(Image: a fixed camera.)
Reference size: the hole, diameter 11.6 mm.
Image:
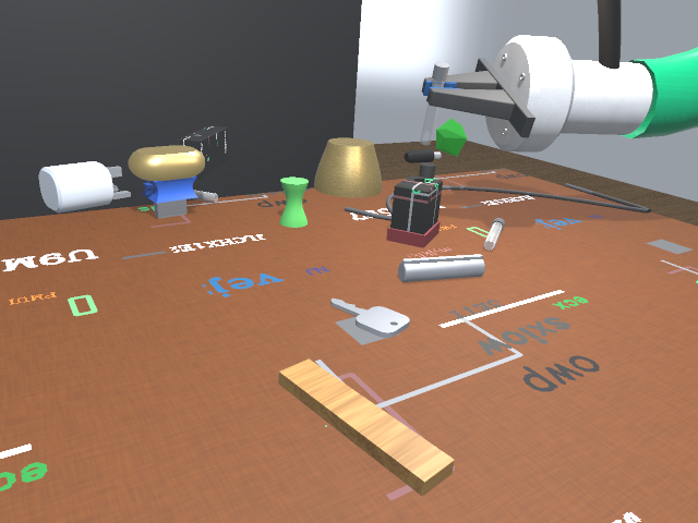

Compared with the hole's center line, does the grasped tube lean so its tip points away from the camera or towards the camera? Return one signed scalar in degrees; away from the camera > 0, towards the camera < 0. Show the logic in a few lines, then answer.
If it were straight, the grasped tube would be seen about 80° from end-on
It's seen about 63° from end-on
Its upper end leans 80 - 63 = 17° towards the camera, so its tip points away from the camera
=> 17

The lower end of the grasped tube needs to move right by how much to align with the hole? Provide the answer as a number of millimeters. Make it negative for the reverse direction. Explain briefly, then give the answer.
Tip at (425, 143), hole at (421, 180)
Gap along the axis ≈ 28.0 mm
Pushed straight in, it lands at (420, 179)
Its miss has a component of 0.9 px left
Scale that way ≈ 1.31 px/mm
Offset = 0.9 / 1.31 = 0.7 mm
=> 0.7

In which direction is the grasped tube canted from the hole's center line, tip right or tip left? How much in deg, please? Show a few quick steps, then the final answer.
Tip at (425, 143)
50 mm back along its center line: (439, 78)
If it were straight, that would be at (433, 72)
The difference has a component of 6.5 px right
At about 1.43 px/mm, that's 6.5 / 1.43 = 4.5 mm
Its upper end leans asin(4.5 / 50) = 5° that way, so its tip points left
=> 5° left
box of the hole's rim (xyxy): [414, 178, 429, 182]
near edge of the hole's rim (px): (421, 182)
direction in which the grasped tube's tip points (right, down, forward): [-0.11, 0.75, 0.65]
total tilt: 18°
